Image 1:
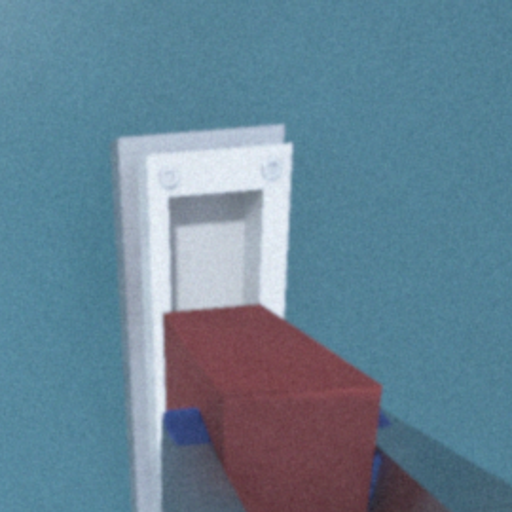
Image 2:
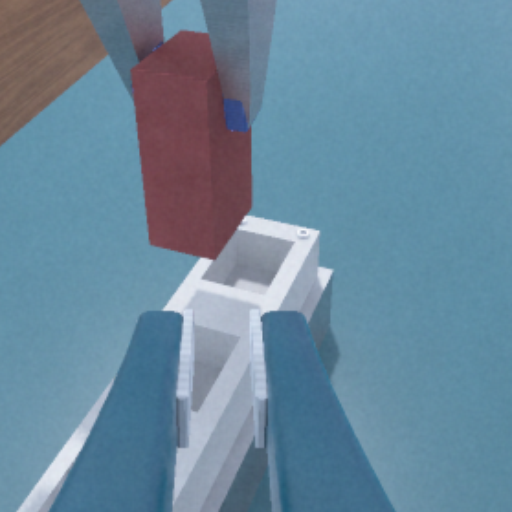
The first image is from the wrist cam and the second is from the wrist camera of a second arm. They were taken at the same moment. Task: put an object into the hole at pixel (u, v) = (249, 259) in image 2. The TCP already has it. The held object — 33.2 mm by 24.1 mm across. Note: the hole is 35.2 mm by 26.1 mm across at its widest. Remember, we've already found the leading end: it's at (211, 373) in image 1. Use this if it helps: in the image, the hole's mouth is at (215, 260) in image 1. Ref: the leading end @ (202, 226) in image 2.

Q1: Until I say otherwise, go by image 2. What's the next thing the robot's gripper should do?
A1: Shift the object 17 mm right and 18 mm away from the camera. Then push it straight in.
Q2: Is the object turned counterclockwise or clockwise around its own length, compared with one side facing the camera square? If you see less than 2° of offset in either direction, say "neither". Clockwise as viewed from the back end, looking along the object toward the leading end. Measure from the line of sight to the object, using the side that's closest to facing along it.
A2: Clockwise
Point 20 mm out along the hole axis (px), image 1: (233, 270)
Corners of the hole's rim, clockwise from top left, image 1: (167, 196), (263, 188), (259, 318), (171, 326)
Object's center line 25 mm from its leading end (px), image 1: (236, 406)
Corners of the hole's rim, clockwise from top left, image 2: (235, 228), (295, 241), (264, 295), (200, 279)
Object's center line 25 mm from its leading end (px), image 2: (199, 164)
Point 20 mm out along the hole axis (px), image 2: (248, 218)
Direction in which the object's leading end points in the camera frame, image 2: [0.03, 0.83, 0.55]
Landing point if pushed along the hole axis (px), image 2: (206, 291)
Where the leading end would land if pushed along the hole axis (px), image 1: (189, 343)
